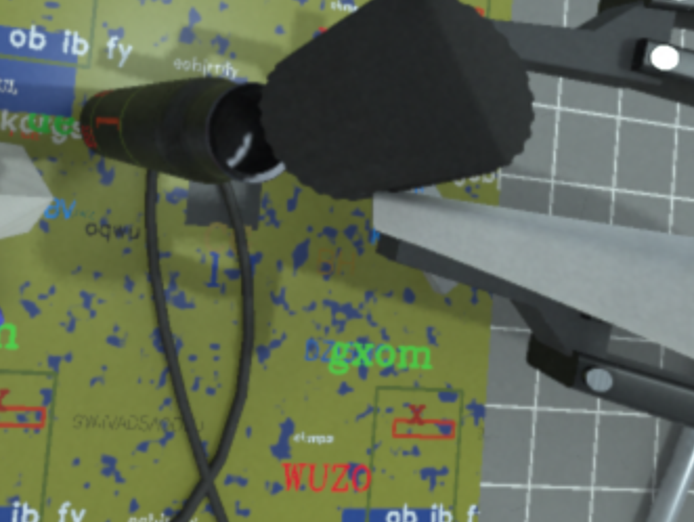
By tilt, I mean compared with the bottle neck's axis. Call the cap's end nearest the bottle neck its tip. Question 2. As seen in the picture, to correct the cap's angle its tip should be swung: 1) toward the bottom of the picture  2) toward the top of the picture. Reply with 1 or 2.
2
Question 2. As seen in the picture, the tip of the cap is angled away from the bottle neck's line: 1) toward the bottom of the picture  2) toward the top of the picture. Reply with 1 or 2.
1
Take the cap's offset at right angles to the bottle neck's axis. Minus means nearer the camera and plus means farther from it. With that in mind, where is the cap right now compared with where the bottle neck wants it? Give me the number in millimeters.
+4.7 mm
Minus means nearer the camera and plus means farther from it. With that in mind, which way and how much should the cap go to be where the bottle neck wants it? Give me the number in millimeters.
-4.7 mm
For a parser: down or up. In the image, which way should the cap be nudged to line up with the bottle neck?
down
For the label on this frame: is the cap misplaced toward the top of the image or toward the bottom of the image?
Top
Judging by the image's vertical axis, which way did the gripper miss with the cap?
Up
